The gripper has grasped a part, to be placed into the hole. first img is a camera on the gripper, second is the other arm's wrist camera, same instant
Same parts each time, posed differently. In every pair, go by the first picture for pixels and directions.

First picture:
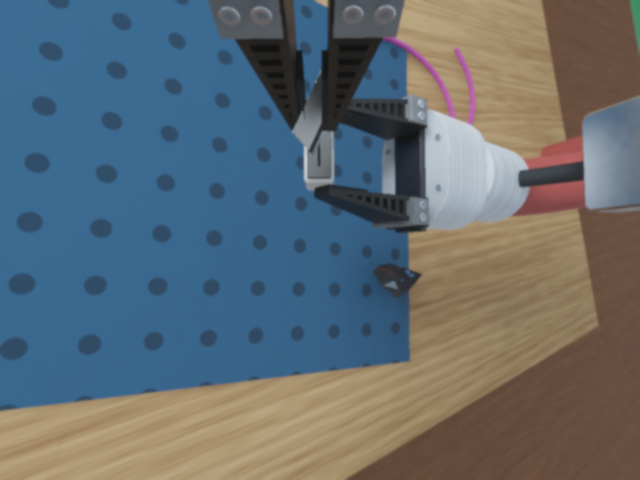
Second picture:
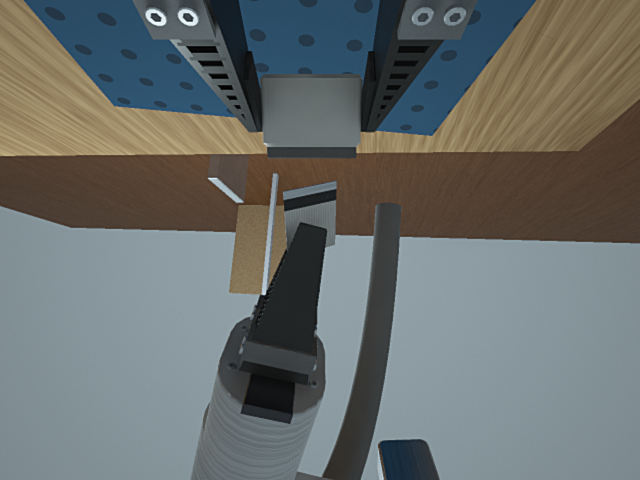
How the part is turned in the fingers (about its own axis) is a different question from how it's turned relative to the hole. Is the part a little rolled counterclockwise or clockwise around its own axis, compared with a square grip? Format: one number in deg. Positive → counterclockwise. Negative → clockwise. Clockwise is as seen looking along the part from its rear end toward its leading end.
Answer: -26.3
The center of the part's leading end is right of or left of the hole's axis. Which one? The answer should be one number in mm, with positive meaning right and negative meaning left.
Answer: +3.1
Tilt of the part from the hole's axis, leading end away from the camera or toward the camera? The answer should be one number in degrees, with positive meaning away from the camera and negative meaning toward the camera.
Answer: +0.2
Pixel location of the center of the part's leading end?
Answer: [324, 130]

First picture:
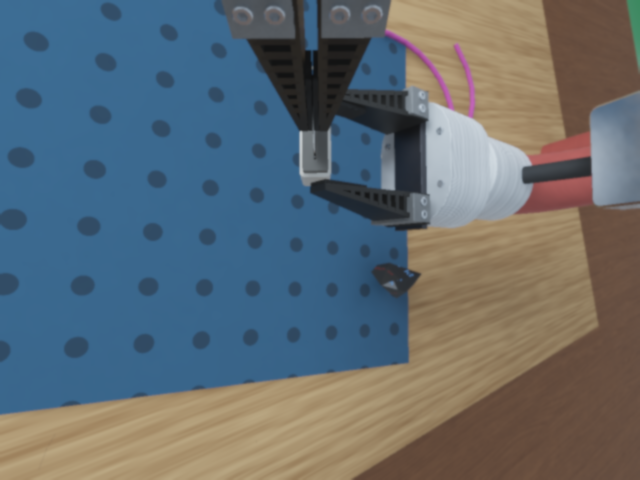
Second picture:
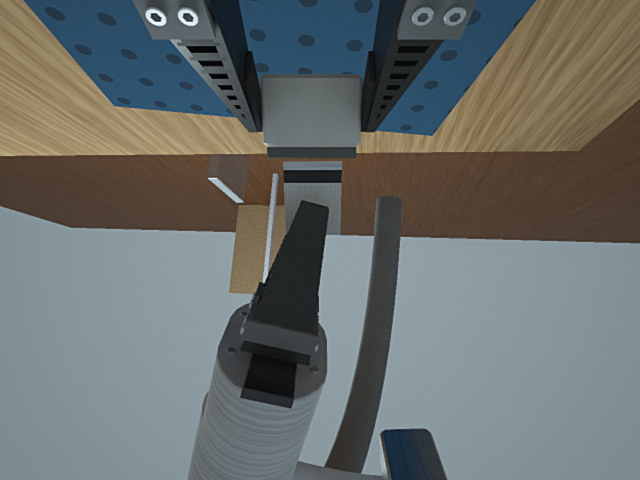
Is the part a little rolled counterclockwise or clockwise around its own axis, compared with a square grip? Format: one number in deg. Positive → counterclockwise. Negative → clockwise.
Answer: 0.0
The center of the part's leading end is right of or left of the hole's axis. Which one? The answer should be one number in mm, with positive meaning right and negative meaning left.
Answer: -0.1
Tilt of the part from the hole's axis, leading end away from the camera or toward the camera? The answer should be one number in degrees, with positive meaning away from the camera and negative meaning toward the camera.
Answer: 0.0
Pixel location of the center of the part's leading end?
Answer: [314, 130]

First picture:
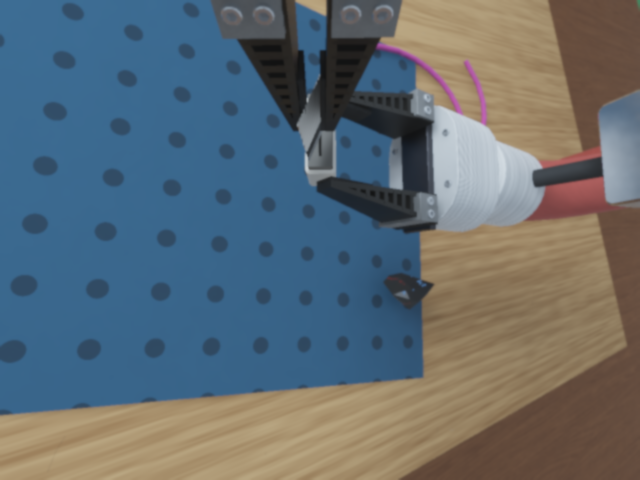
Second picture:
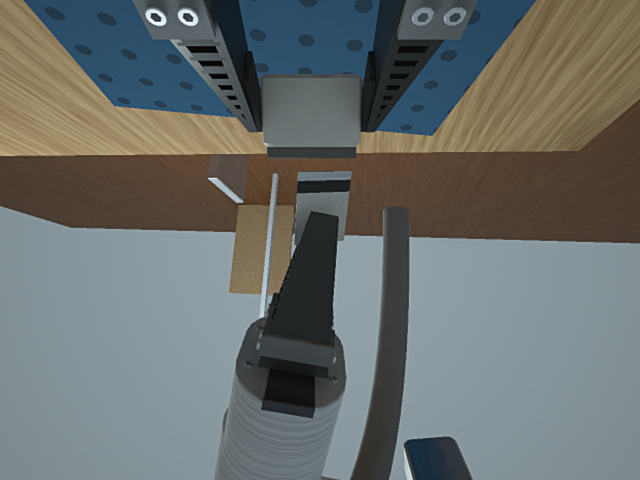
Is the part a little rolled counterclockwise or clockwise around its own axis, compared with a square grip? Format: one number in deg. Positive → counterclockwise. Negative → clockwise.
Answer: -23.2
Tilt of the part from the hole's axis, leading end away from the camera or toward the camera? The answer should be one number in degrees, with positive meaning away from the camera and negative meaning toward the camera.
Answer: -4.8
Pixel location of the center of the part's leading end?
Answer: [319, 136]

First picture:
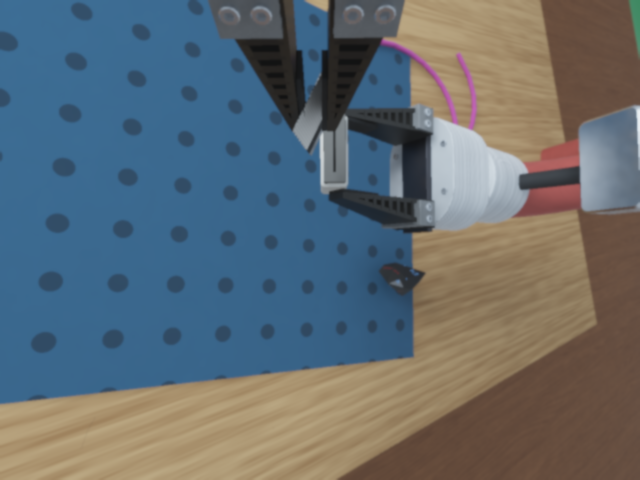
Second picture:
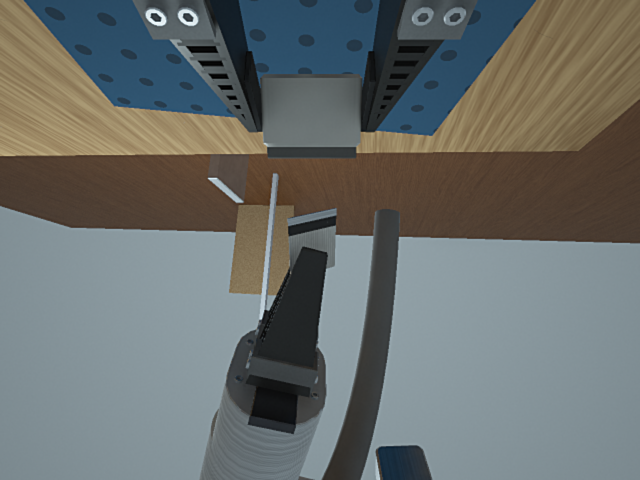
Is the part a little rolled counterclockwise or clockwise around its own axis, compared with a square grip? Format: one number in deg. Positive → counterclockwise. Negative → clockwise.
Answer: -27.0
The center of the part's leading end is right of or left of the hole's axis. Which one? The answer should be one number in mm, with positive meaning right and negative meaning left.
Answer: -6.8
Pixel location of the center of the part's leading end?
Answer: [322, 130]
